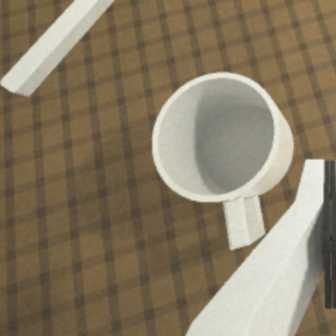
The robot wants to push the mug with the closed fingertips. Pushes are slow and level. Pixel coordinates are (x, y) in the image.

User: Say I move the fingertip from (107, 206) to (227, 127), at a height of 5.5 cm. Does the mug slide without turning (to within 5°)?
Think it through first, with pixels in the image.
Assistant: In the image, it goes mostly right.
The center of mass is at (237, 150). Projected to the push's height, it's at (231, 148).
The push's line passes above the center of mass.
Pushing right, above the center of mass, turns it clockwise.
Answer: No.
